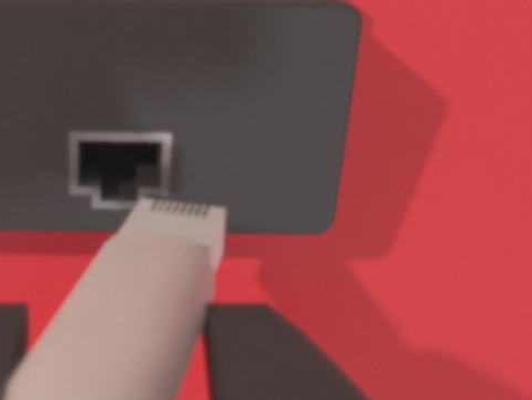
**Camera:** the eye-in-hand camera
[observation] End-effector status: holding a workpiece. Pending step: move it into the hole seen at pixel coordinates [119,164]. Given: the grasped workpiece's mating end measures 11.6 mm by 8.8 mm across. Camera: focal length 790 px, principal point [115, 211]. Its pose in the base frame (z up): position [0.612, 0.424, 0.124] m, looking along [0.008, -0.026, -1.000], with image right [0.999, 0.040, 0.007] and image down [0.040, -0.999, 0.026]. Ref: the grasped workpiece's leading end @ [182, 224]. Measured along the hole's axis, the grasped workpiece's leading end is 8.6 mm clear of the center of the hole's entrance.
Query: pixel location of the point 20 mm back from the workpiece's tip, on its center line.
[146, 295]
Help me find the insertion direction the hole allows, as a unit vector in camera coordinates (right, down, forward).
[0.00, -0.41, 0.91]
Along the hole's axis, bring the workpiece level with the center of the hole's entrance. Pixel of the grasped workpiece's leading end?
[177, 200]
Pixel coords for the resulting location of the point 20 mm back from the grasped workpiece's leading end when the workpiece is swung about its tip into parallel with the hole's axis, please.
[196, 298]
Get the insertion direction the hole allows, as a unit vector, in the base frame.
[-0.01, 0.38, -0.92]
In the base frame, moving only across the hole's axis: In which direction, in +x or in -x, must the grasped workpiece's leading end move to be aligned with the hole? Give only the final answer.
-x
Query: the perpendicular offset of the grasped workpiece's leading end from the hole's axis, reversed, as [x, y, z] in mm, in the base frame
[-8.8, 4.9, 2.1]
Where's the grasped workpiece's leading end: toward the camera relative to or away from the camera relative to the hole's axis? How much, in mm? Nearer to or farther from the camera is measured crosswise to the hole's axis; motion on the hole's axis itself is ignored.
Away, 6.6 mm
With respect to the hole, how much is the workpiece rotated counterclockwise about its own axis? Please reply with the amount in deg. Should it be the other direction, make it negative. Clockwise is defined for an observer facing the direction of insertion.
0.9
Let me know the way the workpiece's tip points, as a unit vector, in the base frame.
[0.27, 0.38, -0.88]
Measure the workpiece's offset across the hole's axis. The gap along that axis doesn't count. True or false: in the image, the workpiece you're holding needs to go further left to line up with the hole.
True
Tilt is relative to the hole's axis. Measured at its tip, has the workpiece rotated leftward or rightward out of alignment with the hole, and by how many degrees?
Rightward, 16.4°
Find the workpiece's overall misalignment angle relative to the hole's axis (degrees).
16.5°
